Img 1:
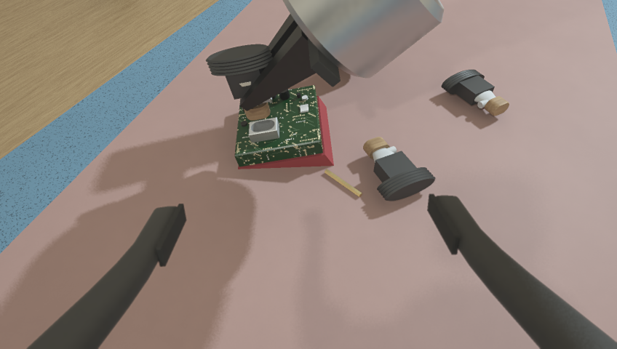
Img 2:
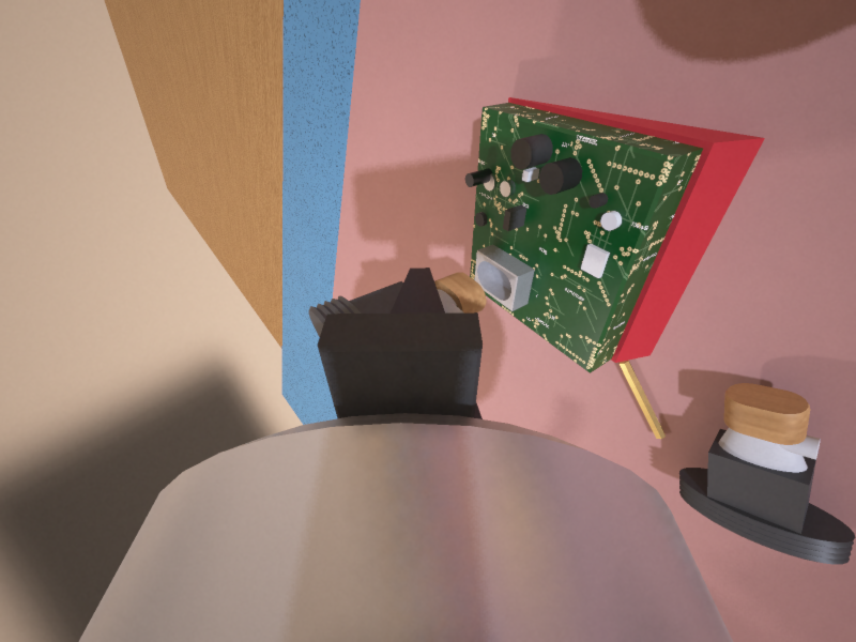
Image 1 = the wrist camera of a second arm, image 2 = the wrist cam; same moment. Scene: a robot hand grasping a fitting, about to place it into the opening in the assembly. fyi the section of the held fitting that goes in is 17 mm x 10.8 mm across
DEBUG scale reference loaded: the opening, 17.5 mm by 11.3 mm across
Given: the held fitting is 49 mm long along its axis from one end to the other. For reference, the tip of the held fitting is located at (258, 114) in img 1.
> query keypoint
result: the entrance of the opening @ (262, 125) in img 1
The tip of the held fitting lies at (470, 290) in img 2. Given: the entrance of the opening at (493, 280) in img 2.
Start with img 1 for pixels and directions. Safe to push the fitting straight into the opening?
Yes. It's lined up and straight, so push it straight in.
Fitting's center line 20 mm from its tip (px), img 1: (250, 91)
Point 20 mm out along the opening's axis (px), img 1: (255, 103)
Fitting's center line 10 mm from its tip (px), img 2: (446, 301)
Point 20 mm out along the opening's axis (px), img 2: (447, 300)
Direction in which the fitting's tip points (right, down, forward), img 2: [0.83, -0.37, 0.42]
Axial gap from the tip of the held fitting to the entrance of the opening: 10 mm
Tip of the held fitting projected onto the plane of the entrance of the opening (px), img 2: (493, 280)
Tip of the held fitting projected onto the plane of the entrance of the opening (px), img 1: (262, 125)
